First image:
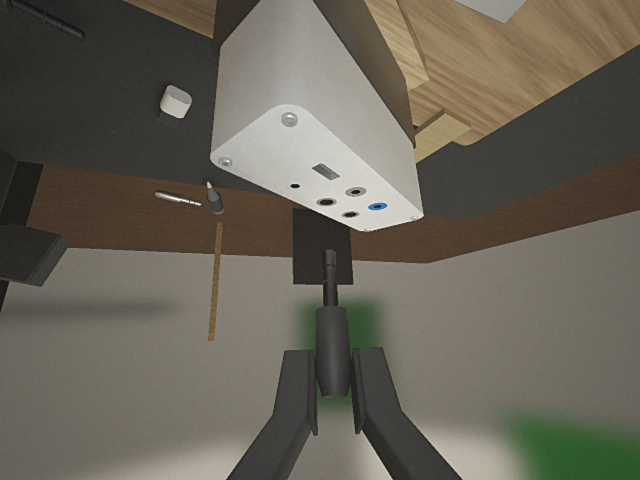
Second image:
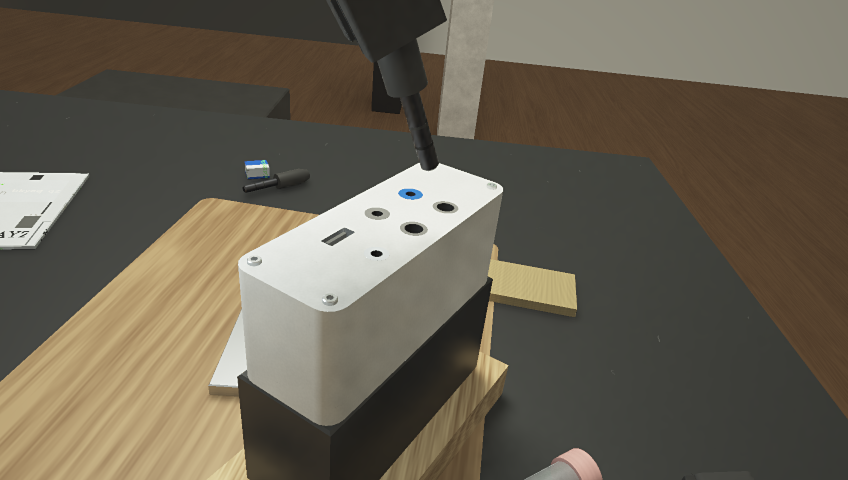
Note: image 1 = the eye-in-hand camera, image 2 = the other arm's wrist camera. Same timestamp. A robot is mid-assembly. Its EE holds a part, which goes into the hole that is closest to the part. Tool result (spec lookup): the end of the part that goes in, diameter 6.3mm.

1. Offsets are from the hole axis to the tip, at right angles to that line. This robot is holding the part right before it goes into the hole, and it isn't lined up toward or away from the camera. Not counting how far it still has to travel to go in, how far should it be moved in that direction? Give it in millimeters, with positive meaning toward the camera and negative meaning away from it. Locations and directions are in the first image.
+4 mm

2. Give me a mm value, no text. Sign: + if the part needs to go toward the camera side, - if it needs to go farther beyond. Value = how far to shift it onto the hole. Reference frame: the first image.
4

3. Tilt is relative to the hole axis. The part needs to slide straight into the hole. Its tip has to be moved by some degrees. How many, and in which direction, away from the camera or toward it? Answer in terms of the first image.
21 degrees, toward the camera.
